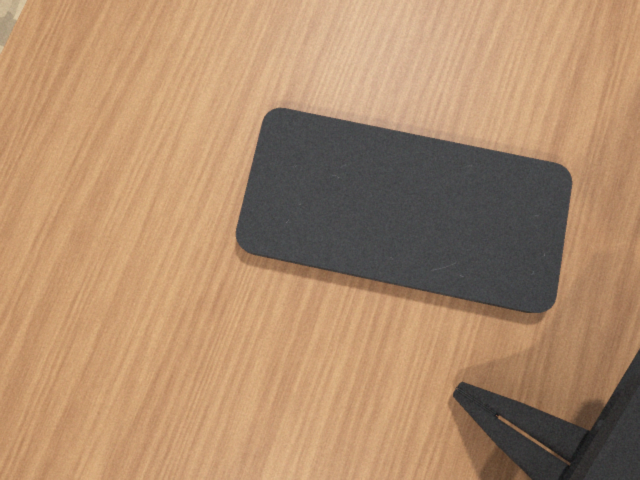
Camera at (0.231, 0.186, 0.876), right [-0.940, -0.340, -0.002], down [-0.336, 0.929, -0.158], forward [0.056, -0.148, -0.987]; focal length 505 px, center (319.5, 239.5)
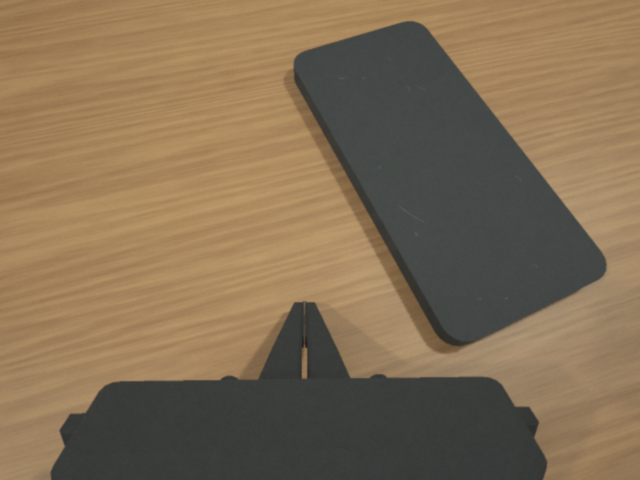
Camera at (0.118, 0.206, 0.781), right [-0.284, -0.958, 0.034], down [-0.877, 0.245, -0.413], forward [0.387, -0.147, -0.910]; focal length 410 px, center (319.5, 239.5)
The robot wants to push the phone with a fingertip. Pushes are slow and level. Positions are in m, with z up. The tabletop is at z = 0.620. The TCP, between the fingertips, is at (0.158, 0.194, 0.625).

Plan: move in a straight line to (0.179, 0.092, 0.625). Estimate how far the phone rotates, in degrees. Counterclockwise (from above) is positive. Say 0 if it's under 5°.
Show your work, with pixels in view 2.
The push goes from (304, 306) to (515, 201).
In view 2, it goes mostly right.
The center of mass is at (430, 157).
The push's line passes below the center of mass.
Pushing right, below the center of mass, turns it counterclockwise.
Answer: 34

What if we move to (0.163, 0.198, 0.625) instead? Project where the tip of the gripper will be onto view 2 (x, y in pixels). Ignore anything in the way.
(293, 298)

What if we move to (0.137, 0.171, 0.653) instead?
(394, 326)
